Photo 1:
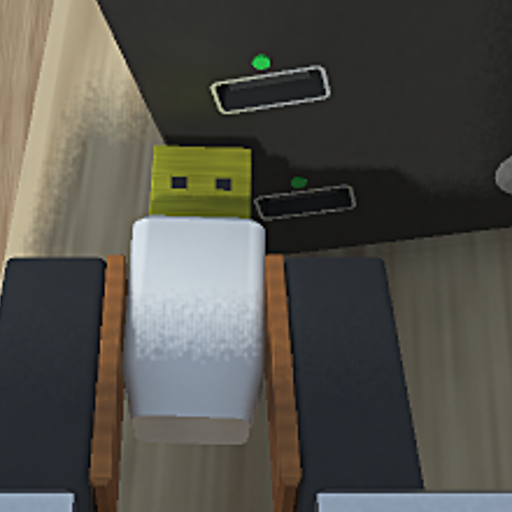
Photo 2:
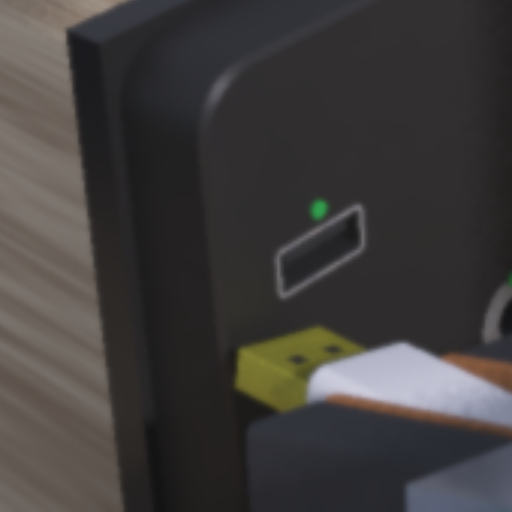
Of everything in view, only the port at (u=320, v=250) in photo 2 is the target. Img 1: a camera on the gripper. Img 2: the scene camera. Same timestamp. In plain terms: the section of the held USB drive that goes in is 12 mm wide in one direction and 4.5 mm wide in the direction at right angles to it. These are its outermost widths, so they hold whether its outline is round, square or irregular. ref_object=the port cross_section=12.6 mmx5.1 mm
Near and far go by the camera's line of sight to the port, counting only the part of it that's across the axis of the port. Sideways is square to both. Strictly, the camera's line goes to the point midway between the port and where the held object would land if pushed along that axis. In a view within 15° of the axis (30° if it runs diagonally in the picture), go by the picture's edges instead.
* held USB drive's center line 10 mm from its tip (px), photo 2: (341, 388)
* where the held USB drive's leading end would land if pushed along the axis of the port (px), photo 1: (202, 139)
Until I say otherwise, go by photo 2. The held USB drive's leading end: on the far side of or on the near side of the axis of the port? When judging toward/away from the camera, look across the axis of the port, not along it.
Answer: near side
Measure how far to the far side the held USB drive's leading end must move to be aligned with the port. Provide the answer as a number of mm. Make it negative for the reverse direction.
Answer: 2
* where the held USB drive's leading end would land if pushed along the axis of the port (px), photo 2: (260, 348)
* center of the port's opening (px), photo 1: (270, 90)
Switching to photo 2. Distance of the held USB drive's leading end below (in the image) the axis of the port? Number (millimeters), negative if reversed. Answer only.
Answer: 12
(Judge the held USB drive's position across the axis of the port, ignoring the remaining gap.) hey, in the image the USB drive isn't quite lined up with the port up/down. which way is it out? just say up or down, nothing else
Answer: down
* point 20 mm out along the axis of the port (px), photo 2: (454, 311)
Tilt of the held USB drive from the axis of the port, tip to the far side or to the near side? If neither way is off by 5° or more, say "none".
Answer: none
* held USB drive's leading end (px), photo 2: (277, 356)
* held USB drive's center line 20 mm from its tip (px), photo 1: (196, 296)
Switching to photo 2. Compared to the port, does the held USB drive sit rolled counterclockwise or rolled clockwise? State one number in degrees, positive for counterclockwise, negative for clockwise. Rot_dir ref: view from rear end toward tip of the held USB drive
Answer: -14.8
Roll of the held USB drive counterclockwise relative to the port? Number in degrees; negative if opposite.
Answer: -14.8
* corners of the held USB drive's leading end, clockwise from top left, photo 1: (154, 144), (251, 146), (249, 168), (155, 165)
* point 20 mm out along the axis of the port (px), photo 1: (275, 234)
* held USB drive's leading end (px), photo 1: (202, 156)
